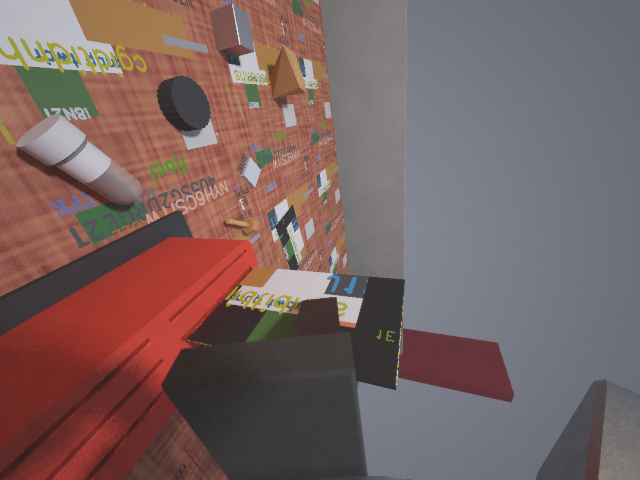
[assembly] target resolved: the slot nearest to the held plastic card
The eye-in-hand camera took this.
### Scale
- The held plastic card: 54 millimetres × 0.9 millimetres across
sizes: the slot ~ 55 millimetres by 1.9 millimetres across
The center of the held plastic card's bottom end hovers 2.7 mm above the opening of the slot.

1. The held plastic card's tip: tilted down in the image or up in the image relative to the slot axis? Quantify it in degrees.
0 deg
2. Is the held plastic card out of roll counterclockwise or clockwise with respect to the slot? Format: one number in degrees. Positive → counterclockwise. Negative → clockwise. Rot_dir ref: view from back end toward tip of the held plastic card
0
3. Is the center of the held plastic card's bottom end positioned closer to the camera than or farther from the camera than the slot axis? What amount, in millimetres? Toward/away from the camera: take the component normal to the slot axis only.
Closer, 0.3 mm
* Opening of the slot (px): (222, 297)
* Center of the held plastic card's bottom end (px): (226, 297)
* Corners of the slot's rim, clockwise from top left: (251, 266), (251, 268), (183, 341), (181, 338)
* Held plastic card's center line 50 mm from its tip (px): (316, 310)
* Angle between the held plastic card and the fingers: 71 deg
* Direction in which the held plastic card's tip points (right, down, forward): [-0.93, -0.03, 0.36]
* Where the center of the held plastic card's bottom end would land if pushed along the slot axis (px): (222, 297)
